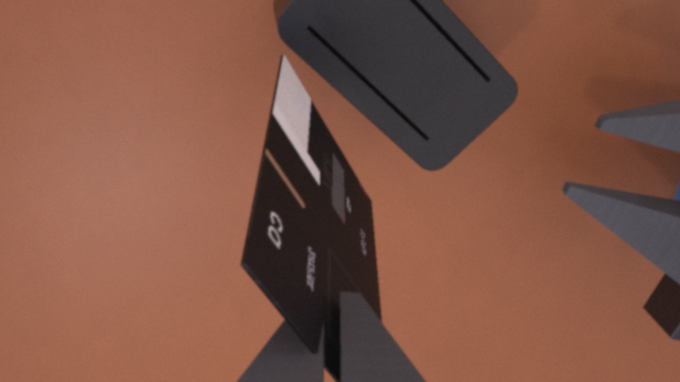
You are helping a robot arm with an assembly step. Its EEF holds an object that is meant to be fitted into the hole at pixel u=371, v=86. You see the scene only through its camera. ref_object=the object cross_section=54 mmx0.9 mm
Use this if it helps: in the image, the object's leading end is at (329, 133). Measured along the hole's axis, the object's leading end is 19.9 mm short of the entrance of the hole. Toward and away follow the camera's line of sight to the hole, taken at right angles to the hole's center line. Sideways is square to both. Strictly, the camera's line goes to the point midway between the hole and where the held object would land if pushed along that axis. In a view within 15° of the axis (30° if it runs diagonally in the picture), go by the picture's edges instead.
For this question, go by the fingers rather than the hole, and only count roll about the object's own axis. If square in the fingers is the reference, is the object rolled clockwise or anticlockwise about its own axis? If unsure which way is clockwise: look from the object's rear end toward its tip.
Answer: anticlockwise

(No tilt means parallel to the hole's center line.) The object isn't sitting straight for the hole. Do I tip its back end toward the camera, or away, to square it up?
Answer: Toward

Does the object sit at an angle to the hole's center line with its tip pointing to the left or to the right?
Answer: right

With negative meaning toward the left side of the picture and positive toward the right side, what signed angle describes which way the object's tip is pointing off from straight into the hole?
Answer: +10°

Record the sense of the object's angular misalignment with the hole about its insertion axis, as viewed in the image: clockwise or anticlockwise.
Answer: clockwise

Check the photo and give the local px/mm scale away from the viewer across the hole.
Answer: 3.0

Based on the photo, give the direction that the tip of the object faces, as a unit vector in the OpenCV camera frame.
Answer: [0.06, -0.62, 0.79]

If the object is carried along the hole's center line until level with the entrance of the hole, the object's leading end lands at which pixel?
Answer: (322, 111)

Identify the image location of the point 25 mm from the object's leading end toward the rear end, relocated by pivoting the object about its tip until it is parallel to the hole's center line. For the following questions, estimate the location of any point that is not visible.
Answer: (341, 168)
